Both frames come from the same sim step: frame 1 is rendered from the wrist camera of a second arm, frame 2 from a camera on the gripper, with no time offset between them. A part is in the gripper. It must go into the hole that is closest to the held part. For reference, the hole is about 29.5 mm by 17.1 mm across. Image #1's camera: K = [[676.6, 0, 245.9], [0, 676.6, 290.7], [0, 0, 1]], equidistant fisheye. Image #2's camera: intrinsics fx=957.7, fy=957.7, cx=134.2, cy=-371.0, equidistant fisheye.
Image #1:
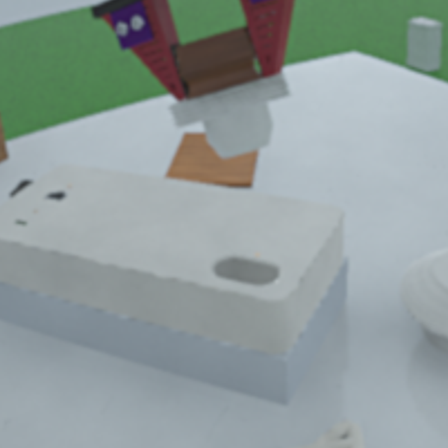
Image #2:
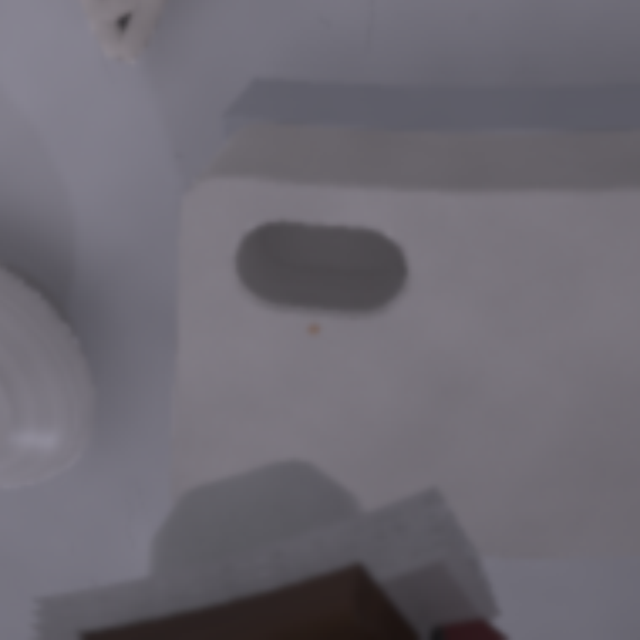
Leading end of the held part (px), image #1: [246, 151]
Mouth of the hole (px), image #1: [245, 269]
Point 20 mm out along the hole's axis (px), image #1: [243, 228]
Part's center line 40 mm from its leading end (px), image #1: [217, 55]
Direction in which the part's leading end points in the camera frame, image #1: [0.28, 0.91, 0.31]
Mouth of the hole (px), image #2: [318, 270]
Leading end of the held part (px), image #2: [251, 496]
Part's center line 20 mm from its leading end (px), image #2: [263, 614]
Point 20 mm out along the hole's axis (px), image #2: [294, 327]
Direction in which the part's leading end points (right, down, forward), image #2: [0.02, 0.02, 1.00]
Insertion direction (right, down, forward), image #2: [0.35, 0.16, 0.92]
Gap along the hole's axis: 50.4 mm
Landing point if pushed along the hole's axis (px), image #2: [323, 317]
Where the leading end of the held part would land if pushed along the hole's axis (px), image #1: [251, 257]
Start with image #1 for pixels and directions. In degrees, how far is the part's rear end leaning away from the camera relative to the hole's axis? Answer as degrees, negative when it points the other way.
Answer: 16
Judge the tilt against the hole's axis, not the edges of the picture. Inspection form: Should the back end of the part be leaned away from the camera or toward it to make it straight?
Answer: The back end should be leaned 16° toward the camera.
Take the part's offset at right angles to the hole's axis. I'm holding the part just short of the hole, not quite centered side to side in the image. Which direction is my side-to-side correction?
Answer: Leftward.
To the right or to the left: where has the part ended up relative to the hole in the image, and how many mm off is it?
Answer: To the right, 2.9 mm
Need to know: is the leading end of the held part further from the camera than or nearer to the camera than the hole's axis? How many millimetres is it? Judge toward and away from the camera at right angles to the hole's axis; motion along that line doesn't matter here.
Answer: Further, 9.3 mm
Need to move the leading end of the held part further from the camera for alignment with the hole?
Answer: No
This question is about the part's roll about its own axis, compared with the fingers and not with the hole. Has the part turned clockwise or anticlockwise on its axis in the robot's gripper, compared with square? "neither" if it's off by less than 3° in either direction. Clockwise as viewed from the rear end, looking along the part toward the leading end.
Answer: Anticlockwise
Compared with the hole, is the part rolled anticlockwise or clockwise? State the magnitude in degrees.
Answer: Anticlockwise, 25°
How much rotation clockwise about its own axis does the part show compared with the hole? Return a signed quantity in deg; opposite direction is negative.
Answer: -25
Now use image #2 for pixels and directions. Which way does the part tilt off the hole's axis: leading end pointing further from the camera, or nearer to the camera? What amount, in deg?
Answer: Nearer, 4°
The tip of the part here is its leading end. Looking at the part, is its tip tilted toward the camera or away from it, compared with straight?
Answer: toward
